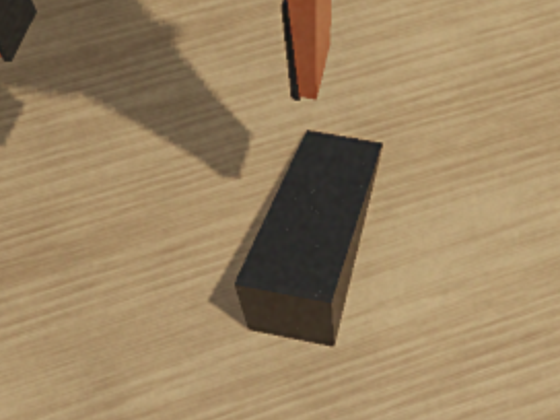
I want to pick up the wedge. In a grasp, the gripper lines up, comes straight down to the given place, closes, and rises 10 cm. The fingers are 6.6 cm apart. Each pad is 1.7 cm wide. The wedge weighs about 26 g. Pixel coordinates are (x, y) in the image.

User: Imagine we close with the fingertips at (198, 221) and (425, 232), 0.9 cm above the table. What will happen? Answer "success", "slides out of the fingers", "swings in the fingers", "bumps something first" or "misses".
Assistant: success
